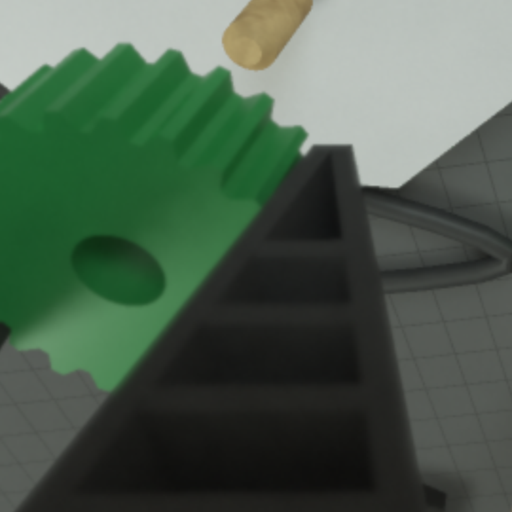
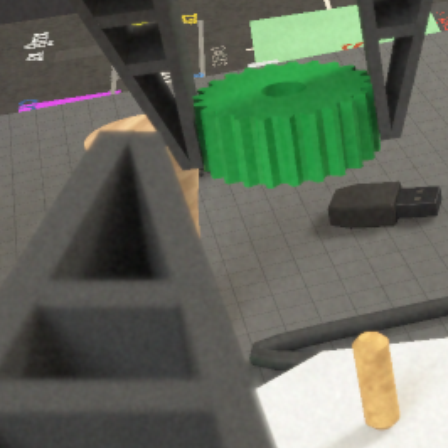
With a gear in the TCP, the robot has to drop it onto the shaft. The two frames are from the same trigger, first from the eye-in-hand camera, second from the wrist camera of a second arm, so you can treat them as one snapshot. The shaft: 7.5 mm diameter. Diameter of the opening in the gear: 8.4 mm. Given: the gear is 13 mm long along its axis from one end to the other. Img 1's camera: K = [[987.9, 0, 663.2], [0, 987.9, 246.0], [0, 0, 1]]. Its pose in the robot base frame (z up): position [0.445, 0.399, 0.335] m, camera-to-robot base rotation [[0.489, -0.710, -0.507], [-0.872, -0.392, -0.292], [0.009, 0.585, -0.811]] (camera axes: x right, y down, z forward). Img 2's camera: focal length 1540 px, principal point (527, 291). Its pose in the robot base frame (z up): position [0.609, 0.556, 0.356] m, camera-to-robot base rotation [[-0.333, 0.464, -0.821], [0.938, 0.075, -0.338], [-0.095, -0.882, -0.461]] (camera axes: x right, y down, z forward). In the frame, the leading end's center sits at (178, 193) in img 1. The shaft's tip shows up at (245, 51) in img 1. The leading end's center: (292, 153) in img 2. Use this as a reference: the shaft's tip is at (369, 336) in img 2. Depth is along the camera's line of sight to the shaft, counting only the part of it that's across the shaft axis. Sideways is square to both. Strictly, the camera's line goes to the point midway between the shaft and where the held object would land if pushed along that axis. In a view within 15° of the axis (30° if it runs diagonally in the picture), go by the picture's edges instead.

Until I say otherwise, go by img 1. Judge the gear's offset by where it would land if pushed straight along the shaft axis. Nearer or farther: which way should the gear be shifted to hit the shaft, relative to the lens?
Farther

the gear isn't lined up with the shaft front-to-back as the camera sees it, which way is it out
forward, toward the camera

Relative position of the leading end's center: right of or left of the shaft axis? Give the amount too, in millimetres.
Right, 3.5 mm

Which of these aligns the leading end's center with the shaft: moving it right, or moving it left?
Left

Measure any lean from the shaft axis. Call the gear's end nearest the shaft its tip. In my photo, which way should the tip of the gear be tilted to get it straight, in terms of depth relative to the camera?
Away from the camera

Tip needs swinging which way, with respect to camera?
Away from the camera.
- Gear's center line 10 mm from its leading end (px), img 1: (133, 252)
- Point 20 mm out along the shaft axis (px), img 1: (191, 119)
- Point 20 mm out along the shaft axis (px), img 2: (354, 249)
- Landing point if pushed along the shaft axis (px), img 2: (328, 353)
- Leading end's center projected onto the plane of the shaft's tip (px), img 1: (301, 23)
